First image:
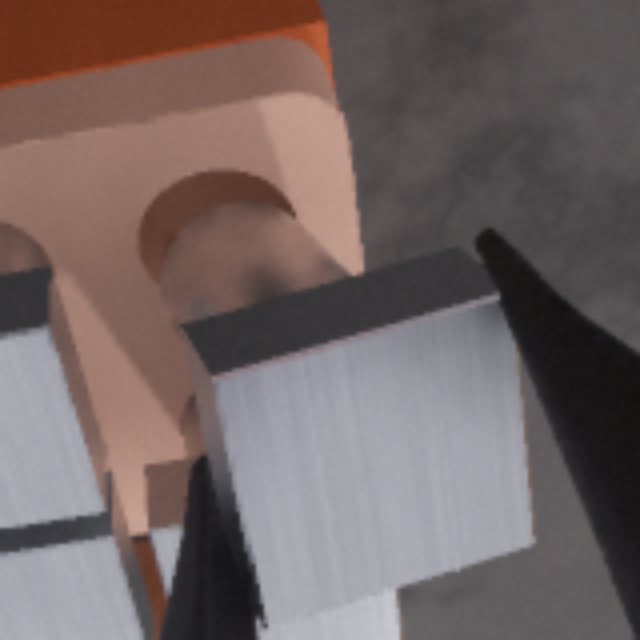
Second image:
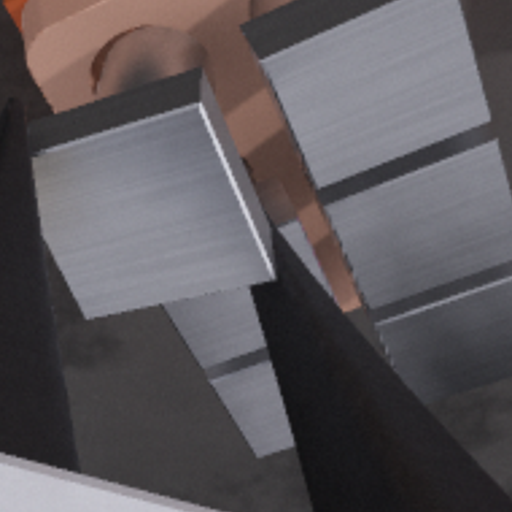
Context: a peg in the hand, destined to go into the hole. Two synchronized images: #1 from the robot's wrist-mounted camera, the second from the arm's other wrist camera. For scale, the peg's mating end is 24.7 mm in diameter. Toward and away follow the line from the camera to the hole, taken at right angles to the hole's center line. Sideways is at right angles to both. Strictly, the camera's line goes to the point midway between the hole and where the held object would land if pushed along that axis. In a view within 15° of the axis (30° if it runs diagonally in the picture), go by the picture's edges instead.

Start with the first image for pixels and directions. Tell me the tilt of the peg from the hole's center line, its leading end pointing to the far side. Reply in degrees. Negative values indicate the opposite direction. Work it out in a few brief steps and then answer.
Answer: Leading end at [239, 278]
50 mm back along its center line: [366, 443]
If it were straight, that would be at [282, 527]
The difference has a component of 56.8 px to the near side
At about 6.09 px/mm, that's 56.8 / 6.09 = 9.3 mm
Its back end leans asin(9.3 / 50) = 11° that way, so its leading end points to the far side
=> 11
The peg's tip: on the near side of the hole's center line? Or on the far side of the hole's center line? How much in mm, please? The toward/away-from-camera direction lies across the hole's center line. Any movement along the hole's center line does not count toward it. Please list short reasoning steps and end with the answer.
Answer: The first image: leading end at [239, 278], hole at [218, 239]
The second image: leading end at [158, 77], hole at [143, 73]
Let g be the gap along the axis, d the offset away from the first image's camera, and s the offset to the right in the first image
s ≈ 2.1 mm
In the first image it looks 6.3 mm out along the axis: 0.57 g + 0.82 d - 0.01 s = 6.3
In the second image it looks 2.7 mm across the axis (right is positive): 0.99 d - 0.1 s = 2.7
Solving: g = 6.9 mm, d = 2.9 mm
=> Far side, 2.9 mm
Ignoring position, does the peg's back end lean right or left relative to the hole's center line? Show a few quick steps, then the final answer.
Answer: Leading end at [239, 278]
50 mm back along its center line: [366, 443]
If it were straight, that would be at [282, 527]
The difference has a component of 95.1 px right
At about 8.7 px/mm, that's 95.1 / 8.7 = 10.9 mm
Its back end leans asin(10.9 / 50) = 13° that way, so its leading end points left
=> Right
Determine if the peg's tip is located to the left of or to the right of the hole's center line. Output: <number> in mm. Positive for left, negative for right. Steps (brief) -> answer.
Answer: Leading end at [239, 278], hole at [218, 239]
Gap along the axis ≈ 7.0 mm
Pushed straight in, it lands at [234, 252]
Its miss has a component of 13.8 px right
Scale that way ≈ 6.42 px/mm
Offset = 13.8 / 6.42 = 2.1 mm
=> -2.1
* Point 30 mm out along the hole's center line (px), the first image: [238, 363]
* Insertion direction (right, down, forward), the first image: [-0.02, -0.56, 0.83]
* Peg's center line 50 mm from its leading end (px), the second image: [140, 203]
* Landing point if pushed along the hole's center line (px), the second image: [152, 61]
